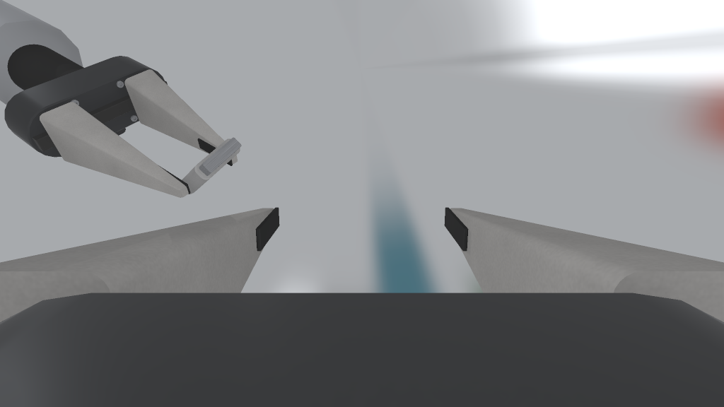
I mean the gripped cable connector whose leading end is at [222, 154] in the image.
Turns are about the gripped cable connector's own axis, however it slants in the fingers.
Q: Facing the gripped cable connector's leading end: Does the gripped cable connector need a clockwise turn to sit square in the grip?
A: Yes
